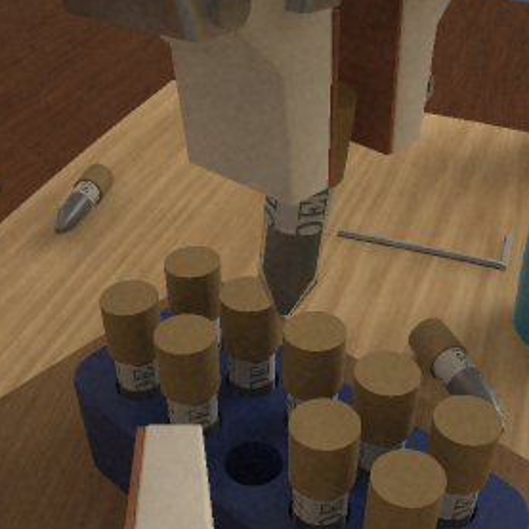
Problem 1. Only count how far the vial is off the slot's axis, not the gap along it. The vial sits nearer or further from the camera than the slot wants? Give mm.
Further, 2.9 mm.
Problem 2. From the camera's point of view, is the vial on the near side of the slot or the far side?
The far side.
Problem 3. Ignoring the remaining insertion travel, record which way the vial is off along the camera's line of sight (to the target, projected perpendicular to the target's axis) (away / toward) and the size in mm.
Away, 2.9 mm
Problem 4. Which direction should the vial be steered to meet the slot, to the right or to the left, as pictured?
It should be steered to the left.
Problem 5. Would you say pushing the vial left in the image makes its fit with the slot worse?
No
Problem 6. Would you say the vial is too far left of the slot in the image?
No
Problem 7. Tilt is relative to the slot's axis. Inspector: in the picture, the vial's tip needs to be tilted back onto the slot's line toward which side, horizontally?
Right
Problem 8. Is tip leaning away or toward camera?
away
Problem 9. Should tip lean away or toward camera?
toward
